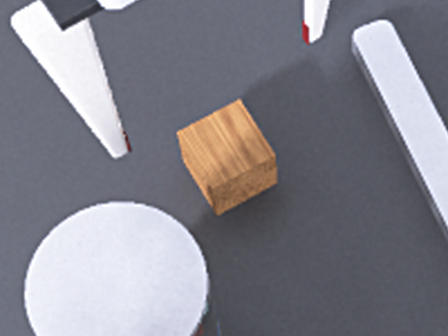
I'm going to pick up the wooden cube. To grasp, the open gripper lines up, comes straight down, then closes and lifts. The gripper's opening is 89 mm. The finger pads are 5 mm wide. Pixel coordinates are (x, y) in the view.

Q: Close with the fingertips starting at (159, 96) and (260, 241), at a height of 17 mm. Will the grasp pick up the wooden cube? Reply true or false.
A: true
